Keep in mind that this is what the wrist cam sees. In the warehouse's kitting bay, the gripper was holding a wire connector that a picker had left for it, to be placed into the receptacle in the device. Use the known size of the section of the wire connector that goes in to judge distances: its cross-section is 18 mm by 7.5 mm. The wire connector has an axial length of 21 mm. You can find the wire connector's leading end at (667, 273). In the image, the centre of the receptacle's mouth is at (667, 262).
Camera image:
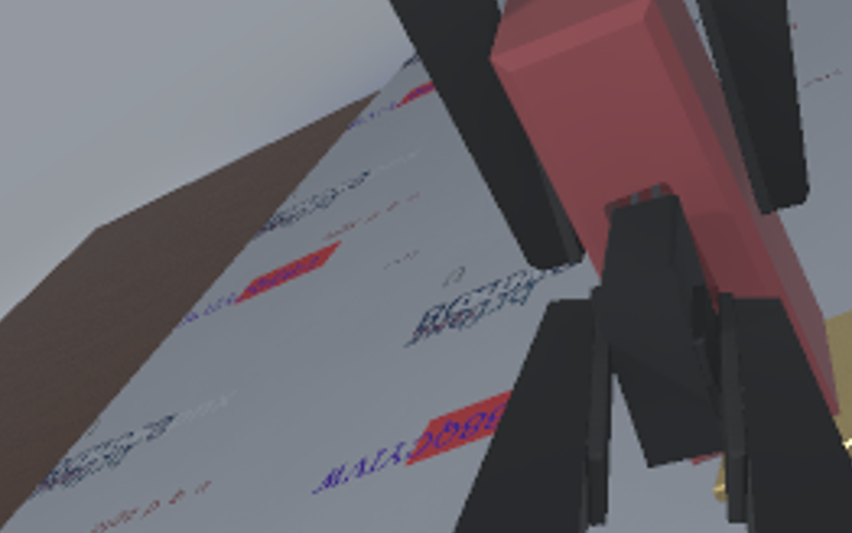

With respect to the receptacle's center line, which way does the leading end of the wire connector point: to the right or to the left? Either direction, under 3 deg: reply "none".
none

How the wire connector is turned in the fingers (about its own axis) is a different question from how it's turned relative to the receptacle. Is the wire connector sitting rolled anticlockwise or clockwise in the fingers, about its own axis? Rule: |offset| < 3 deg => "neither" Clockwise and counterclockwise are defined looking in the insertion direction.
Anticlockwise

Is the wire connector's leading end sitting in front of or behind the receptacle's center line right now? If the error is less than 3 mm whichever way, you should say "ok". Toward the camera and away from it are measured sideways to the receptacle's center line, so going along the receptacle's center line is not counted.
ok

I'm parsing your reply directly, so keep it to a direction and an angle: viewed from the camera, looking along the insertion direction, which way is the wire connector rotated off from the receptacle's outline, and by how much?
clockwise 7°

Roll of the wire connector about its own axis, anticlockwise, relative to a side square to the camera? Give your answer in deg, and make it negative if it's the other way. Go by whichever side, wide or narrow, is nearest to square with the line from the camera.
20

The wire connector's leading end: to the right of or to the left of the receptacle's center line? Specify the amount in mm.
0.0 mm

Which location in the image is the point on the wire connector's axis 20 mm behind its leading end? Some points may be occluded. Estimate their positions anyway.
(659, 372)

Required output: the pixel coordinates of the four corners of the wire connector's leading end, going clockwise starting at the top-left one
(609, 208), (678, 191), (723, 336), (657, 352)

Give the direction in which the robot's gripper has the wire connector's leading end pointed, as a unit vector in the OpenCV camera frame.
[0.02, -0.36, 0.93]

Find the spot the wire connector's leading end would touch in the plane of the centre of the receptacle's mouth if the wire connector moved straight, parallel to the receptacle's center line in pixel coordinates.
(667, 262)

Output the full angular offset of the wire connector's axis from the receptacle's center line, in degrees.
2 deg
